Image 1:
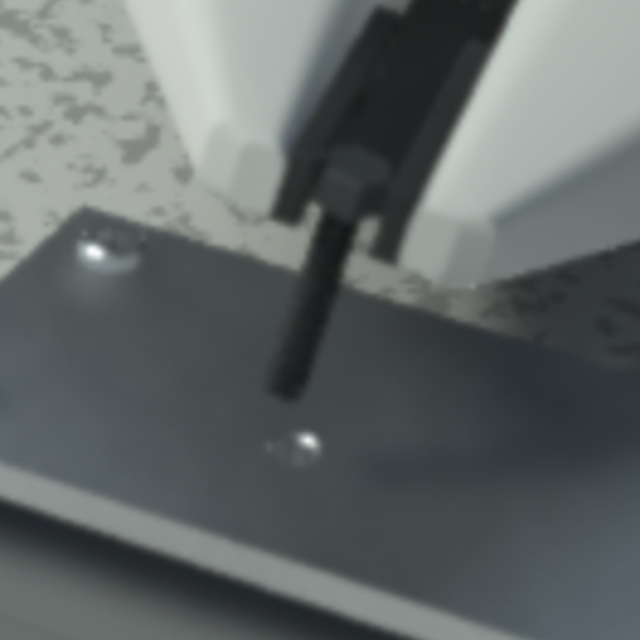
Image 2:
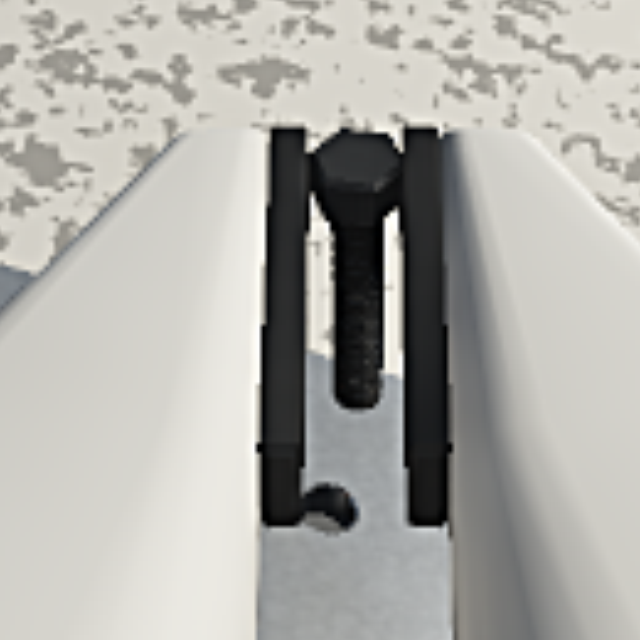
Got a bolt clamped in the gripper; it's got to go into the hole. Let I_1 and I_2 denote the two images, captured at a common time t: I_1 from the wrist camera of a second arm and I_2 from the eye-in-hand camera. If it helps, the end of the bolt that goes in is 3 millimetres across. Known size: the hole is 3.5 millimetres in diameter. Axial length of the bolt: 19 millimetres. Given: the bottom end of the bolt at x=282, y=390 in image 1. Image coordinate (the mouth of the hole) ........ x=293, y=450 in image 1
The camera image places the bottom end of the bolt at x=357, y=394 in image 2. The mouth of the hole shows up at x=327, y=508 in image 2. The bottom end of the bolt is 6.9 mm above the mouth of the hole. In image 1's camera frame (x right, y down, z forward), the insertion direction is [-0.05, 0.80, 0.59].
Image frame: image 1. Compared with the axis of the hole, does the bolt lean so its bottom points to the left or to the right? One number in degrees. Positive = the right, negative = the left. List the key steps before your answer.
Bottom at x=282, y=390
10 mm back along its center line: x=321, y=274
If it were straight, that would be at x=291, y=266
The difference has a component of 30.2 px to the right
At about 14.96 px/mm, that's 30.2 / 14.96 = 2.0 mm
Its upper end leans asin(2.0 / 10) = 12° that way, so its bottom points to the left
So: -12
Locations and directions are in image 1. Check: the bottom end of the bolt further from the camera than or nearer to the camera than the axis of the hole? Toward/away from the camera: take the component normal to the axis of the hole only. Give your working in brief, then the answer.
Image 1: bottom at x=282, y=390, hole at x=293, y=450
Image 2: bottom at x=357, y=394, hole at x=327, y=508
Let g be the gap along the axis, d the offset away from image 1's camera, and s the offset to the right in image 1
s ≈ -1.0 mm
In image 1 it looks 4.1 mm out along the axis: 0.83 g + 0.56 d = 4.1
In image 2 it looks 6.8 mm out along the axis: 0.65 g - 0.68 d - 0.33 s = 6.8
Solving: g = 6.9 mm, d = -2.9 mm
So: Nearer
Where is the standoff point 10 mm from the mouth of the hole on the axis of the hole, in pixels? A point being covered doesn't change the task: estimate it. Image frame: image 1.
x=302, y=331
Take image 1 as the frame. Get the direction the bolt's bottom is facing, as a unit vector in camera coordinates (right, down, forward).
[-0.25, 0.75, 0.61]
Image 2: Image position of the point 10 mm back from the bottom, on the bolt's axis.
x=357, y=274
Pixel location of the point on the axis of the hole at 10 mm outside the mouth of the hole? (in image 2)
x=362, y=397
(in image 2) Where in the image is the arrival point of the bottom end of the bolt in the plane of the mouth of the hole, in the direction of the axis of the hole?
x=334, y=469
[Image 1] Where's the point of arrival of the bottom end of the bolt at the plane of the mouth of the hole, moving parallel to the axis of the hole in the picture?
x=276, y=472
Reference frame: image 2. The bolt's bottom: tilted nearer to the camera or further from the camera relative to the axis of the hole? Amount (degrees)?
3° further
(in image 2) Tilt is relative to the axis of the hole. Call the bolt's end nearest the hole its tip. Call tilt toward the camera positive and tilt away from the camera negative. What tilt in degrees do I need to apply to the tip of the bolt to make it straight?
+3°
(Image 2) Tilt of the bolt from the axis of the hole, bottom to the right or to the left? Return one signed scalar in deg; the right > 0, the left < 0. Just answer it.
+11
